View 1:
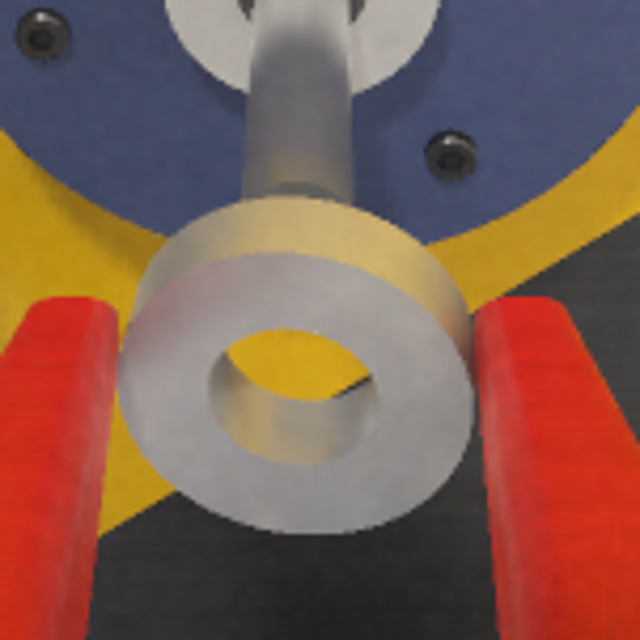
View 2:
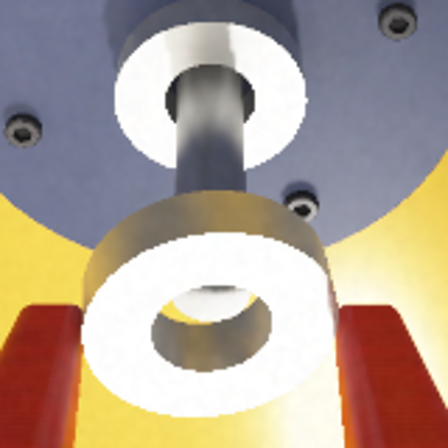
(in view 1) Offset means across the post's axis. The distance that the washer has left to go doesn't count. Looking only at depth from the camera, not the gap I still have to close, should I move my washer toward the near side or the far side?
Toward the near side.
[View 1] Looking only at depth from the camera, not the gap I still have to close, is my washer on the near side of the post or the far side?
It's on the far side.
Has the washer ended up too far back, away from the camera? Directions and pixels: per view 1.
Yes
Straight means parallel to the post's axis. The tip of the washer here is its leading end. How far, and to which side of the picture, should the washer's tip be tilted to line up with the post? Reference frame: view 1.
6° to the left
